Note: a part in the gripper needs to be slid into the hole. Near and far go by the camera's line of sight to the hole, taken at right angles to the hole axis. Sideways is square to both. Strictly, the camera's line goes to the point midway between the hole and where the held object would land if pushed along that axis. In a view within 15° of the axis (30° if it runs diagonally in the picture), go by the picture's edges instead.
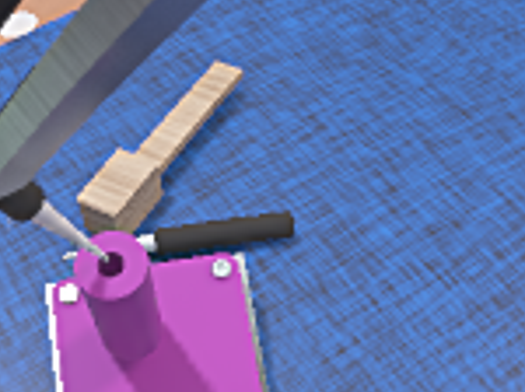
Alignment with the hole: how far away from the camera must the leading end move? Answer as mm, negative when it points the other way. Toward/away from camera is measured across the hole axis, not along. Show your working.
Leading end at (106, 258), hole at (110, 264)
Gap along the axis ≈ 0.4 mm
Pushed straight in, it lands at (106, 259)
Its miss has a component of 6.4 px farther from the camera
Scale that way ≈ 3.7 px/mm
Offset = 6.4 / 3.7 = 1.7 mm
So: -1.7
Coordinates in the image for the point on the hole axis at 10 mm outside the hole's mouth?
(105, 246)
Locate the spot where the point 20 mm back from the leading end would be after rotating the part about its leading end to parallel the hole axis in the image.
(94, 221)
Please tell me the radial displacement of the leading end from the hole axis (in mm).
1.9
